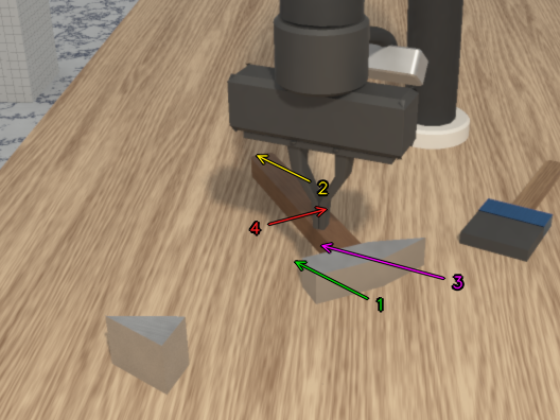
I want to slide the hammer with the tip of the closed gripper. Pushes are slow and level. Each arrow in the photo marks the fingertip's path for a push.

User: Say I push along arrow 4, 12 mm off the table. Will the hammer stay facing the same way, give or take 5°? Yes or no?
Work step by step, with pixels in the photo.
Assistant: The push goes from [268, 224] to [325, 209].
In the photo, it goes mostly right.
The center of mass is at [350, 261].
The push's line passes above the center of mass.
Pushing right, above the center of mass, turns it clockwise.
Answer: No
